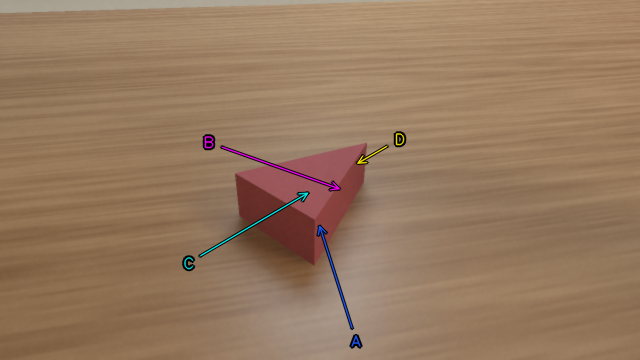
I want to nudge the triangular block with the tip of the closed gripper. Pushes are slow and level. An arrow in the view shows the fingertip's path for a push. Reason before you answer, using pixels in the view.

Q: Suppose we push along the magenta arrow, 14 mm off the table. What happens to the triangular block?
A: Center of mass: [307, 197]
Path: [221, 147] to [338, 188]
Looking along the push, its line passes 8 mm left of the center of mass.
Pushing on the left turns it clockwise.
Answer: It slides, and turns clockwise by about 30° (seen from above).
